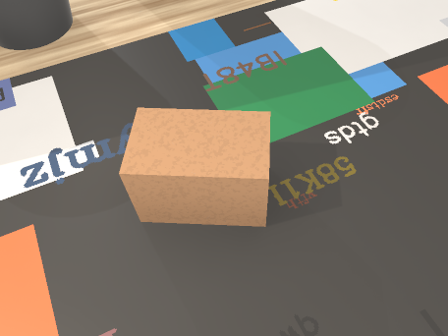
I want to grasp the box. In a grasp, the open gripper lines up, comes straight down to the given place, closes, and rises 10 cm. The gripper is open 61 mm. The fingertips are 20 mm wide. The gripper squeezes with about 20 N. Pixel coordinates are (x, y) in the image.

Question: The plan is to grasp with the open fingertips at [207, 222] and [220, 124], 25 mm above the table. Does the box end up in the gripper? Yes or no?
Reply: Yes
